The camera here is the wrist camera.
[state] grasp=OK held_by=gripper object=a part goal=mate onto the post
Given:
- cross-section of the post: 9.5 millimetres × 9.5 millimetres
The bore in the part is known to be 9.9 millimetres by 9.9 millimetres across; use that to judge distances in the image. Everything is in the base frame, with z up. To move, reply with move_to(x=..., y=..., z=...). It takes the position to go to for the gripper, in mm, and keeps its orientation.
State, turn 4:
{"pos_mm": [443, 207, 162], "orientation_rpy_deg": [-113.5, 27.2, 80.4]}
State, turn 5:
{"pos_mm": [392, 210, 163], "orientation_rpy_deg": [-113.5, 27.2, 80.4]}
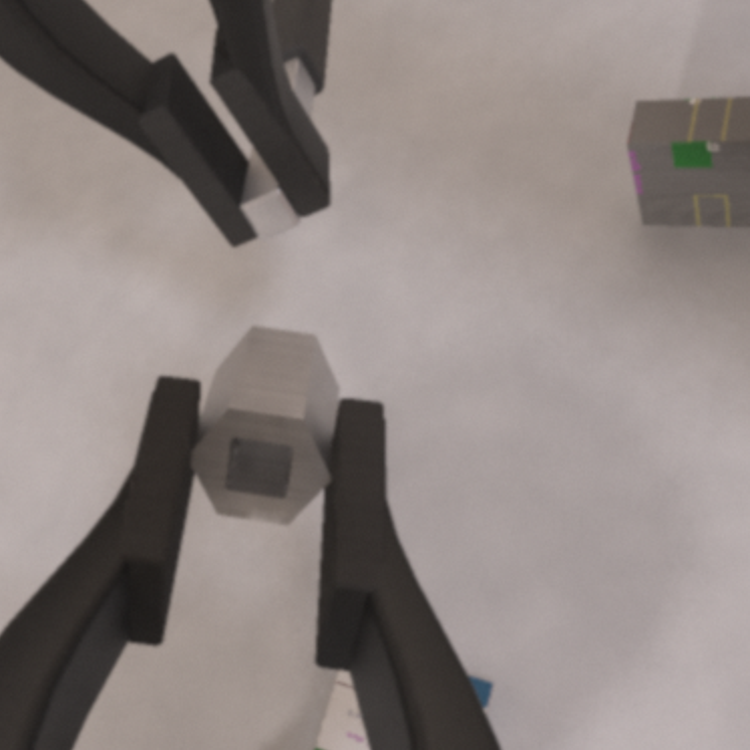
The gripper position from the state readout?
[392, 210, 163]
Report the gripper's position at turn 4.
[443, 207, 162]
